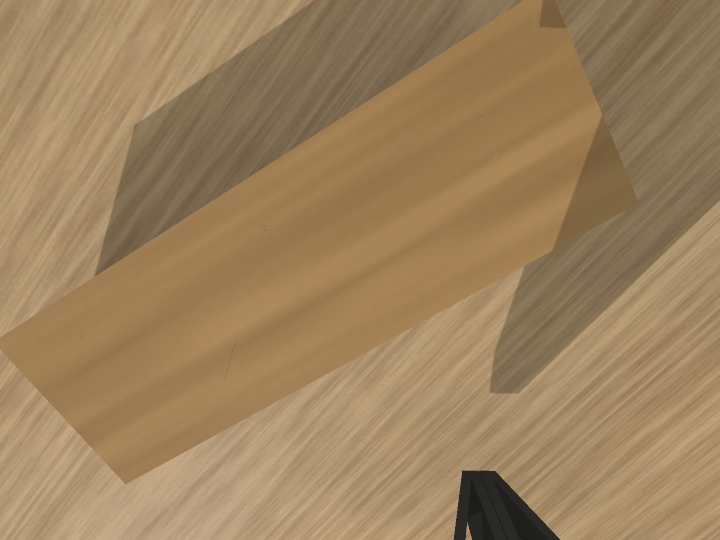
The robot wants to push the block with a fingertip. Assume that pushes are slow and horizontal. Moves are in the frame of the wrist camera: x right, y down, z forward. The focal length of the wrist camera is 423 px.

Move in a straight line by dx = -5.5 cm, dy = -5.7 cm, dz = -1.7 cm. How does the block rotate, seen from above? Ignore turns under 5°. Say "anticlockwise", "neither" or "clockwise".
clockwise

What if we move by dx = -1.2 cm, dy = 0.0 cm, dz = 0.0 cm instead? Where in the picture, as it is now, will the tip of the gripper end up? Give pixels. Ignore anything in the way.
[422, 491]
